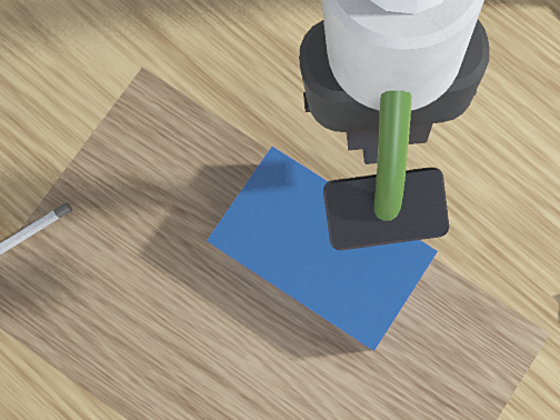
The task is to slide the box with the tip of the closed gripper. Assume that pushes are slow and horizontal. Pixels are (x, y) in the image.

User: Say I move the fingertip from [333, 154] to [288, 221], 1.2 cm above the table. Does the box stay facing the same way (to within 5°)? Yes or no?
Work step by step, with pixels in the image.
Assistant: In the image, it goes mostly down.
The center of mass is at [323, 250].
The push's line passes left of the center of mass.
Pushing down, left of the center of mass, turns it counterclockwise.
Answer: No
